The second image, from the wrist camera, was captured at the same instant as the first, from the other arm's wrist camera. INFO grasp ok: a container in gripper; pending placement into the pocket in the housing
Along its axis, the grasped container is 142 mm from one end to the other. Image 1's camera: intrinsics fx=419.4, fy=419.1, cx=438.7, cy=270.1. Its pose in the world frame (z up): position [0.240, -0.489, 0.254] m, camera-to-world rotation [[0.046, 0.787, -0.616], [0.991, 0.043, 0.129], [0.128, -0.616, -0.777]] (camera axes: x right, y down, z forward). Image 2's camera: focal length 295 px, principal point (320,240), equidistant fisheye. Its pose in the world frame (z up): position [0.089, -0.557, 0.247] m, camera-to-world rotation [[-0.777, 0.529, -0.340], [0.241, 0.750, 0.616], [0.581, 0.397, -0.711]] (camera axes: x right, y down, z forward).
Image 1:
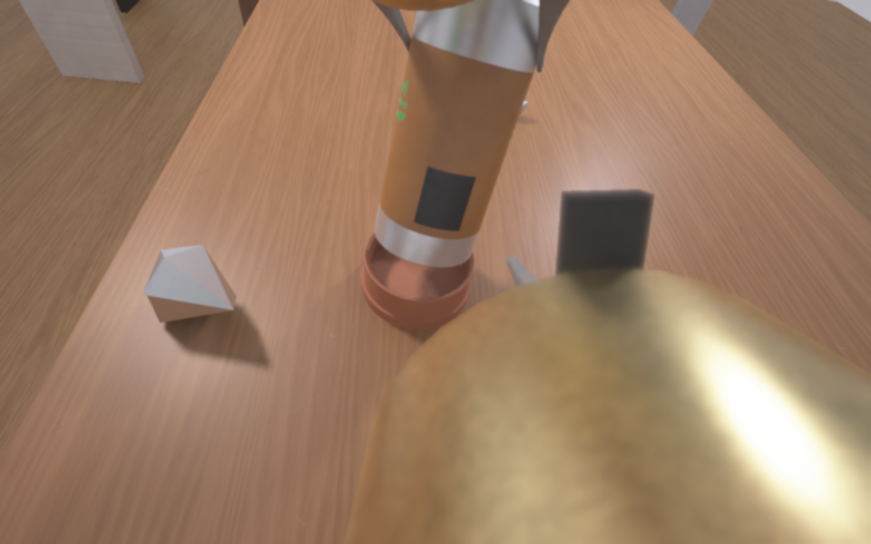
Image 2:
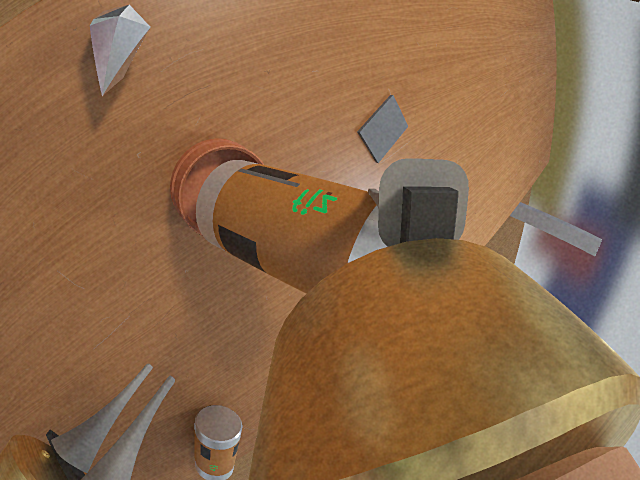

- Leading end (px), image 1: (423,241)
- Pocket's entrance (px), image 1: (420,254)
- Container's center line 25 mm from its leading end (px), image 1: (432,207)
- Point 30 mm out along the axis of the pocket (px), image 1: (424,224)
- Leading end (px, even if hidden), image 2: (231,203)
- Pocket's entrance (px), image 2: (226,194)
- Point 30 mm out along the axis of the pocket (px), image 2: (240,205)
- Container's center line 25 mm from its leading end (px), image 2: (254,212)
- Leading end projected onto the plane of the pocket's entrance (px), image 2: (223,196)
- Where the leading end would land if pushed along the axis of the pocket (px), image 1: (420,258)

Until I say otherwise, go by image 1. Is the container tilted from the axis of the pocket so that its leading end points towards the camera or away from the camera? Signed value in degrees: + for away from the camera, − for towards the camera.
-19

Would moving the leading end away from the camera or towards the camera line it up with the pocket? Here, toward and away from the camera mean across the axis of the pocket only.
Away

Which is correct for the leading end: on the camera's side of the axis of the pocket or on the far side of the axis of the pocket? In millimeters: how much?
3 mm to the camera's side

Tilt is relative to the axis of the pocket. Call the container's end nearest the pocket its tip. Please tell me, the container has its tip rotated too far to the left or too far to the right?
Too far to the left.

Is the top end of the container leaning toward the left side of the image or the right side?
Right side
